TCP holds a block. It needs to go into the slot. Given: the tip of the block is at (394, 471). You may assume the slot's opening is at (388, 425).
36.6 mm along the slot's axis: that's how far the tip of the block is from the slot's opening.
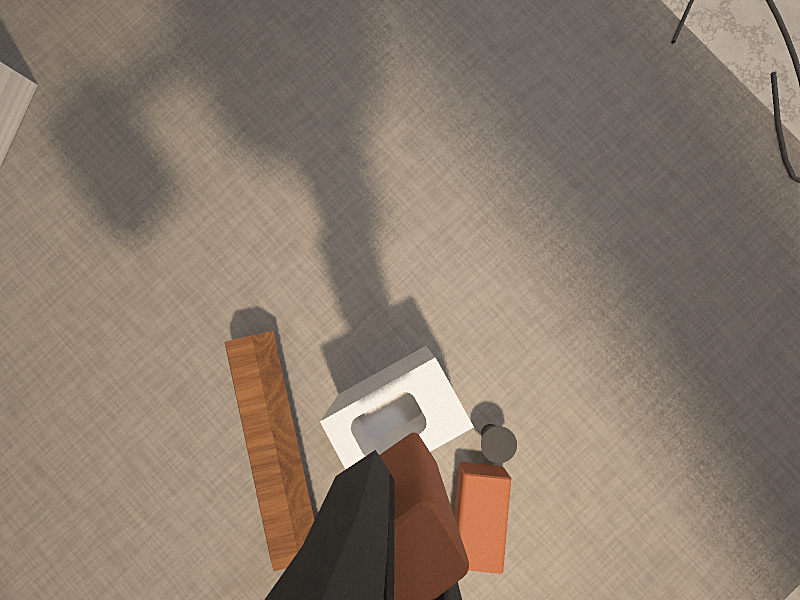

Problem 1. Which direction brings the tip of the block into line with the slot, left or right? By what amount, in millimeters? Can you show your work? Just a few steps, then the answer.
Tip at (394, 471), slot at (388, 425)
Gap along the axis ≈ 36.6 mm
Pushed straight in, it lands at (395, 430)
Its miss has a component of 6.7 px right
Scale that way ≈ 2.21 px/mm
Offset = 6.7 / 2.21 = 3.0 mm
=> left, 3.0 mm
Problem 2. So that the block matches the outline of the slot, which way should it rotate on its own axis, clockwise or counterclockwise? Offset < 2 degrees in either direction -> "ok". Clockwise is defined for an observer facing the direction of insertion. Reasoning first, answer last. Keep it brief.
Across its tip, its midline runs from (362, 493) to (426, 449)
Matched to the slot, that would run from (361, 490) to (427, 451)
So it's rolled about 5° counterclockwise
=> clockwise
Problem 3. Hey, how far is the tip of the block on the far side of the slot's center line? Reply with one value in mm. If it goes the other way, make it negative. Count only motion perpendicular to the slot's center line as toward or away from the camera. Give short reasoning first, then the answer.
Tip at (394, 471), slot at (388, 425)
Gap along the axis ≈ 36.6 mm
Pushed straight in, it lands at (395, 430)
Its miss has a component of 4.6 px away from the camera
Scale that way ≈ 2.24 px/mm
Offset = 4.6 / 2.24 = 2.1 mm
=> 2.1
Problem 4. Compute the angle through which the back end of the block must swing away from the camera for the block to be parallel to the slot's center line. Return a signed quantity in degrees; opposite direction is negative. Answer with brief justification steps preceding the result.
Tip at (394, 471)
10 mm back along its center line: (394, 483)
If it were straight, that would be at (394, 487)
The difference has a component of 4.2 px toward the camera
At about 3.33 px/mm, that's 4.2 / 3.33 = 1.3 mm
Its back end leans asin(1.3 / 10) = 7° that way, so its tip points away from the camera
=> 7
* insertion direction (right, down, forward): [0.00, 0.04, 1.00]
